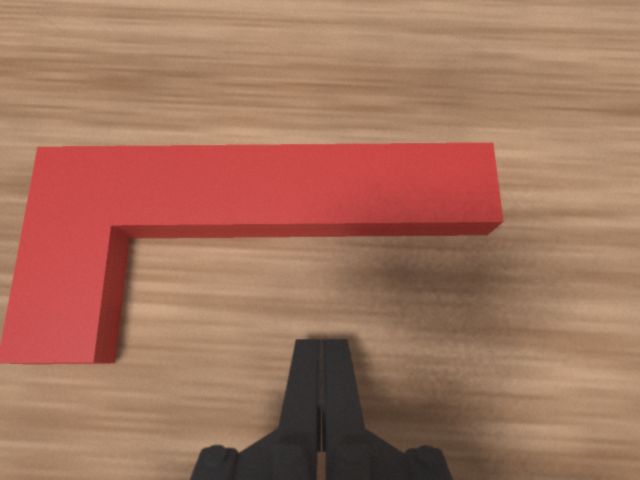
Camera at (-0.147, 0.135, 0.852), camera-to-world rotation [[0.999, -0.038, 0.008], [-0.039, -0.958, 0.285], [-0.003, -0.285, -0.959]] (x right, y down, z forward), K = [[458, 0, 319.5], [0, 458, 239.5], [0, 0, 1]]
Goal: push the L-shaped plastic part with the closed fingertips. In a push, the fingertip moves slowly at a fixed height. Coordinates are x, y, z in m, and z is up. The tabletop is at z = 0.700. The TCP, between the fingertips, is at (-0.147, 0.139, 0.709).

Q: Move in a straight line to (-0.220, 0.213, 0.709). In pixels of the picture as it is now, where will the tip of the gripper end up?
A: (103, 150)

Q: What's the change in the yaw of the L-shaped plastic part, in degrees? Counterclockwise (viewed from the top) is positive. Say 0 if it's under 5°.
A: -19

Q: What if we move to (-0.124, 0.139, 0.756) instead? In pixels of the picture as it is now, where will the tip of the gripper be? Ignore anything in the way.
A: (434, 349)

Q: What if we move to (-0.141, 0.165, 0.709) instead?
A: (336, 276)
